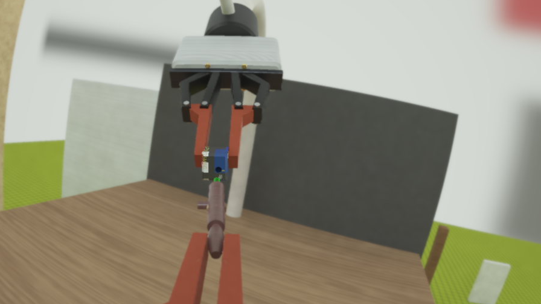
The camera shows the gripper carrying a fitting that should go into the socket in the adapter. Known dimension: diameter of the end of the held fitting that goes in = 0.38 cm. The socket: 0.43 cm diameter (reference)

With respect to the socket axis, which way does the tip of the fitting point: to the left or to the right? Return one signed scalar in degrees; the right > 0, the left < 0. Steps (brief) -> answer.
Tip at [216, 180]
50 mm back along its center line: [216, 219]
If it were straight, that would be at [208, 220]
The difference has a component of 7.8 px to the right
At about 2.03 px/mm, that's 7.8 / 2.03 = 3.8 mm
Its tail end leans asin(3.8 / 50) = 4° that way, so its tip points to the left
Final answer: -4
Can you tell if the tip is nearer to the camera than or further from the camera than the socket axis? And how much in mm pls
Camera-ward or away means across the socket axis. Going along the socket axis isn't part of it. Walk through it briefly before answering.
Tip at [216, 180], socket at [218, 169]
Gap along the axis ≈ 13.1 mm
Pushed straight in, it lands at [218, 172]
Its miss has a component of 2.4 px further from the camera
Scale that way ≈ 1.39 px/mm
Offset = 2.4 / 1.39 = 1.7 mm
Final answer: Further, 1.7 mm
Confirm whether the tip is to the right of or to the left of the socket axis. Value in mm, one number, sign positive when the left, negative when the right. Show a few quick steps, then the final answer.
Tip at [216, 180], socket at [218, 169]
Gap along the axis ≈ 13.1 mm
Pushed straight in, it lands at [218, 172]
Its miss has a component of 0.6 px to the right
Scale that way ≈ 1.5 px/mm
Offset = 0.6 / 1.5 = 0.4 mm
Final answer: -0.4
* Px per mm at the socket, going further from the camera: 1.4
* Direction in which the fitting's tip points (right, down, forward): [-0.09, -0.31, 0.95]
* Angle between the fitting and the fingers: 5 deg
